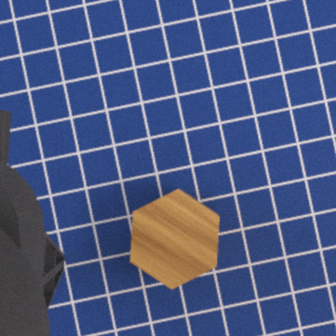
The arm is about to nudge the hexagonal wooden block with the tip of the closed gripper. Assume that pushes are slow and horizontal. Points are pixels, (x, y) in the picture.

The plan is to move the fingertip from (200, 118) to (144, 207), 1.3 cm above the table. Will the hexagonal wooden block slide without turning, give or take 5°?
No
